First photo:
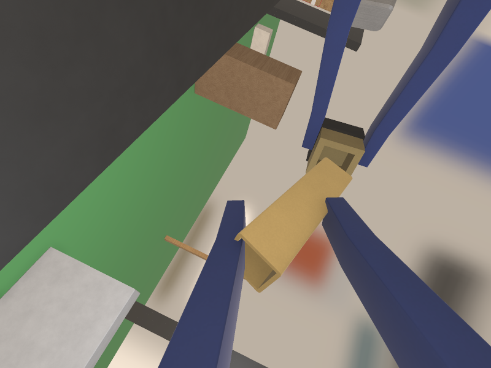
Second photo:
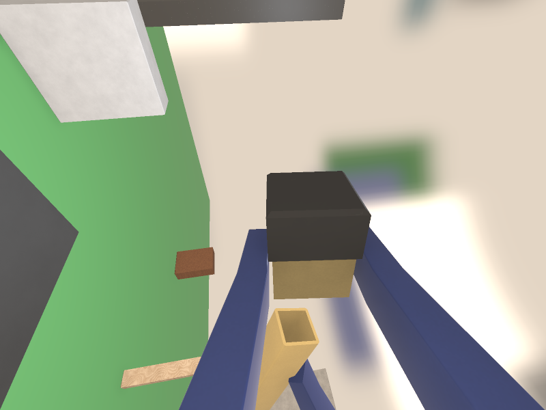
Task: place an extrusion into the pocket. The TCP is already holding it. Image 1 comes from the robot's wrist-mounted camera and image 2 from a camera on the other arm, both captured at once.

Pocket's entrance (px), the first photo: [333, 162]
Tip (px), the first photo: [329, 178]
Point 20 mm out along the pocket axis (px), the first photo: [332, 177]
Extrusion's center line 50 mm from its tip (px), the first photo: [290, 220]
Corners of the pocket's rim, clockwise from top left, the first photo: [324, 145], [355, 154], [341, 179], [313, 170]
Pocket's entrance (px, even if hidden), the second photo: [306, 270]
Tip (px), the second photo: [296, 325]
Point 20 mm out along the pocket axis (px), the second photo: [304, 298]
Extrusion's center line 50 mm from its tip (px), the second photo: [267, 372]
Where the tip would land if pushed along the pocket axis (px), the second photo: [297, 280]
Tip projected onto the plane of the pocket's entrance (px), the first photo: [330, 154]

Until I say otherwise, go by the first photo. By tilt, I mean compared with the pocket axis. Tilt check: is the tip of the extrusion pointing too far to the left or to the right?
right

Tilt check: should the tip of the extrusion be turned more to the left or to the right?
left

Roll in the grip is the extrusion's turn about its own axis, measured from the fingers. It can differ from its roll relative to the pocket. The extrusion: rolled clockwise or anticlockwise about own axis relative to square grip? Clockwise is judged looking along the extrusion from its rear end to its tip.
Clockwise

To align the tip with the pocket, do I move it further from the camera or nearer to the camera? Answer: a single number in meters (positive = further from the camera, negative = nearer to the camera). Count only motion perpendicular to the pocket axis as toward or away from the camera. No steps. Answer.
+0.007

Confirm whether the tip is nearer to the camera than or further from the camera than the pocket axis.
Nearer

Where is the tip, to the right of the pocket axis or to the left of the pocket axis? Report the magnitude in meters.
Left, 0.002 m

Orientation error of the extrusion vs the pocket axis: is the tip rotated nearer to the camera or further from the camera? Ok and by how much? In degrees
Further, 7°

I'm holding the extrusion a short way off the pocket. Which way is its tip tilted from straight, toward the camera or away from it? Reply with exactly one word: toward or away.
away

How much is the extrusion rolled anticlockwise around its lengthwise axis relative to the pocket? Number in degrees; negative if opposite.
-13
